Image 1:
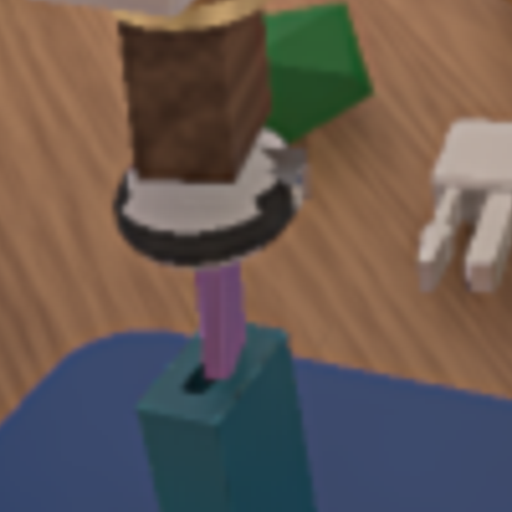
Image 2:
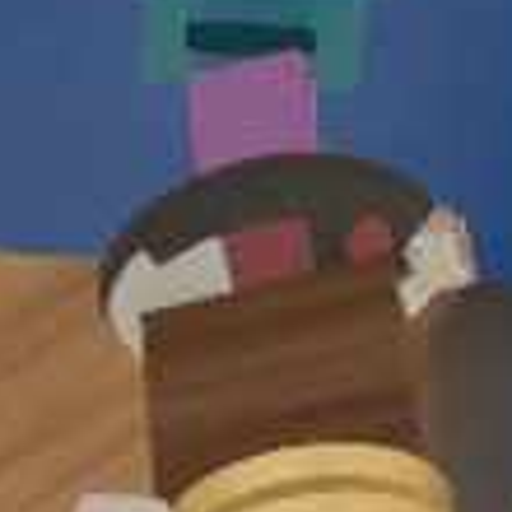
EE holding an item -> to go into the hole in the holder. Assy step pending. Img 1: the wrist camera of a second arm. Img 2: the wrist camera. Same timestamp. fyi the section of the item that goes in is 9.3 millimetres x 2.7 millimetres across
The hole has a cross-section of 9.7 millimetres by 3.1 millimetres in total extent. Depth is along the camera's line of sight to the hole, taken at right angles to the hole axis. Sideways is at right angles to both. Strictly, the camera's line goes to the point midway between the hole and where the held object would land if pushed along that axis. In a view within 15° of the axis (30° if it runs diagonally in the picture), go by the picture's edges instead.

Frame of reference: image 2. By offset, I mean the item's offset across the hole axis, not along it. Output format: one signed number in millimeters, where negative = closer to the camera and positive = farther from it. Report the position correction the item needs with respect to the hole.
-2

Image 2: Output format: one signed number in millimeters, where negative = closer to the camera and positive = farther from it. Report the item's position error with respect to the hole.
2

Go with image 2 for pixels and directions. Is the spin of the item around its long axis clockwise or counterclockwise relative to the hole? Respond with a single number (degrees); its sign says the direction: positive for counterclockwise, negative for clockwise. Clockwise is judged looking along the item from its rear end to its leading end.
16.9

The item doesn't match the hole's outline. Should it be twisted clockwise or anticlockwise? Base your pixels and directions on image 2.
clockwise
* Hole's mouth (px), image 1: (213, 365)
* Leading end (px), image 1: (226, 356)
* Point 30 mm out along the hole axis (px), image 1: (168, 133)
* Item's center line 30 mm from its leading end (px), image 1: (202, 104)
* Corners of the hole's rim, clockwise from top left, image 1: (222, 335), (248, 340), (203, 396), (176, 391)
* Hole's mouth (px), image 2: (251, 40)
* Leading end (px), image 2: (248, 74)
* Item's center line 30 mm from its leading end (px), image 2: (287, 379)
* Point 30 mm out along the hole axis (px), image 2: (231, 341)
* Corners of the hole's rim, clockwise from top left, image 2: (185, 19), (318, 27), (315, 61), (185, 52)
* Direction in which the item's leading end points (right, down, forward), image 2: [-0.10, -0.81, 0.57]
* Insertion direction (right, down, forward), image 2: [0.03, -0.81, 0.58]
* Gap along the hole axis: 2 mm
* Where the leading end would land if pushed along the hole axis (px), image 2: (249, 59)
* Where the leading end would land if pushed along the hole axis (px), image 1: (228, 368)

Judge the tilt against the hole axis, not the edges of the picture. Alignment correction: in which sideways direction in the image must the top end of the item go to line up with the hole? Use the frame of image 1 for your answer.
Left

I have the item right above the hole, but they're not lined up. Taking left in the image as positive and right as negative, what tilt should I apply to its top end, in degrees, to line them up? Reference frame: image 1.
4.3°
